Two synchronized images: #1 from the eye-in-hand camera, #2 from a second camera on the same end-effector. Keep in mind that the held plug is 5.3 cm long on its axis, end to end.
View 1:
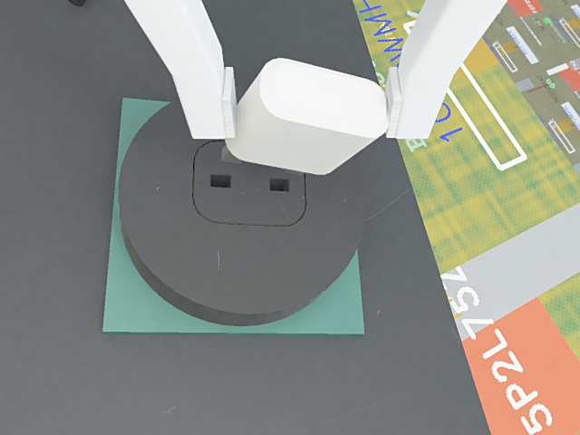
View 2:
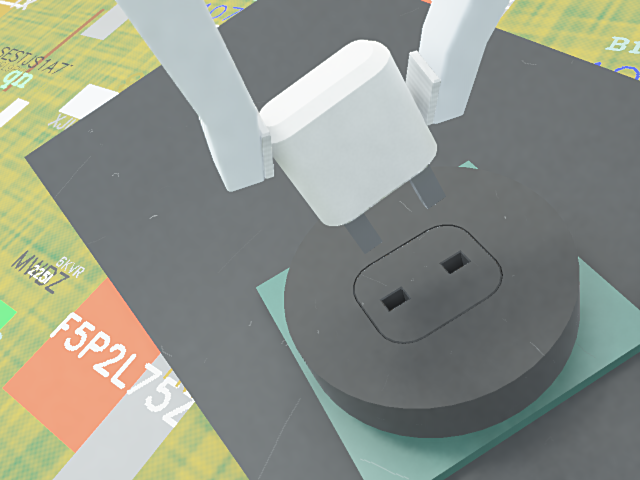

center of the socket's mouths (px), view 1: (250, 182)
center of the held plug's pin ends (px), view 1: (262, 163)
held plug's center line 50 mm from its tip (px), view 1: (327, 99)
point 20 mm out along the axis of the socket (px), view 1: (260, 157)
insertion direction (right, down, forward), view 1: [-0.23, 0.39, 0.89]
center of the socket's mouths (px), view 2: (425, 280)
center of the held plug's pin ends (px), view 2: (403, 222)
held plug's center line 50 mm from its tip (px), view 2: (321, 92)
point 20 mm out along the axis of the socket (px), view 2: (413, 240)
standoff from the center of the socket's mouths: 23.9 mm
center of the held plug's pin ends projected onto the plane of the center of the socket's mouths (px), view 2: (418, 271)
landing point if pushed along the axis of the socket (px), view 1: (250, 192)
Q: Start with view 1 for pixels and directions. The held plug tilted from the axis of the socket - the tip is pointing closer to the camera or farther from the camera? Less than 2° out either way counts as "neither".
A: farther
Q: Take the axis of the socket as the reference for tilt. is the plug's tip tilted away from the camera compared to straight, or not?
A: yes
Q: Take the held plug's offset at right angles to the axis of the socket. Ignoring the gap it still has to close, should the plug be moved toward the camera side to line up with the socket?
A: No
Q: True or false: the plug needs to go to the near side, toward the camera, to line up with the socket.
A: False
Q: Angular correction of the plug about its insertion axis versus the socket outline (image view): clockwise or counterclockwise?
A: counterclockwise
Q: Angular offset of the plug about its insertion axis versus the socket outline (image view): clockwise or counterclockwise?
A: clockwise
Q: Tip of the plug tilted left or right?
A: Left
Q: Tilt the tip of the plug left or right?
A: Right
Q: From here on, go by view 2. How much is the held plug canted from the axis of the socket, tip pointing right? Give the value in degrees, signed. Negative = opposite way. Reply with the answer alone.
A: 11
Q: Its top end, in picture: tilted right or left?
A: left
